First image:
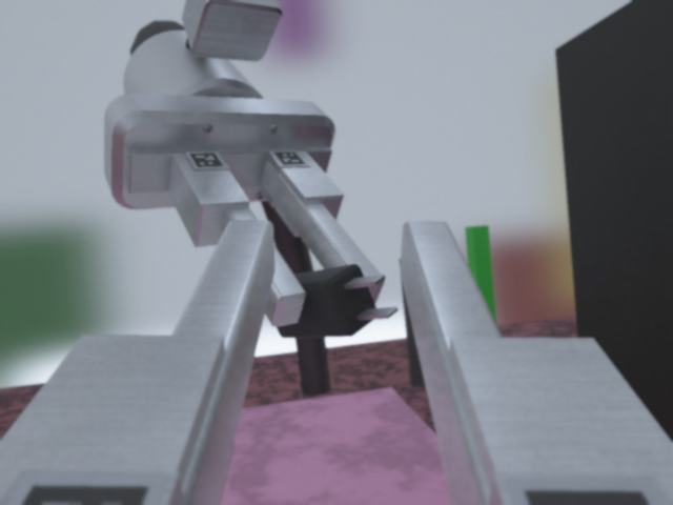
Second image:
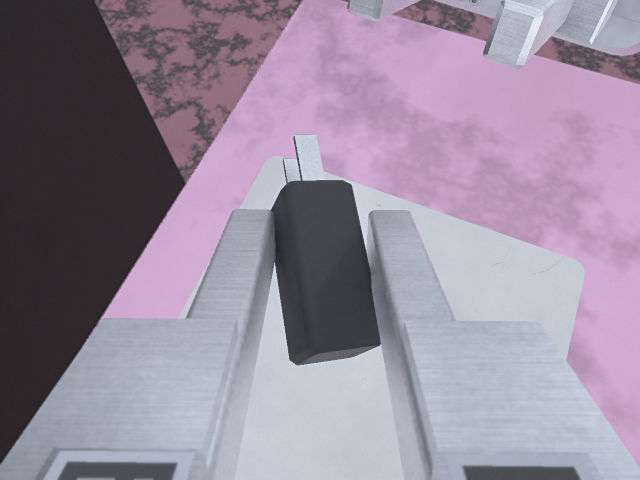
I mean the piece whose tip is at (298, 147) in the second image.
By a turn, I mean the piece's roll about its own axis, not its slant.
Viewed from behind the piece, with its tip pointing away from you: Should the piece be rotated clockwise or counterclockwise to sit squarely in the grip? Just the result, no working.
counterclockwise
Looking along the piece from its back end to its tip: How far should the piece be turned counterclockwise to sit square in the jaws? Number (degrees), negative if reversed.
17.5
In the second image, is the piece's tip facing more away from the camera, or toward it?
away
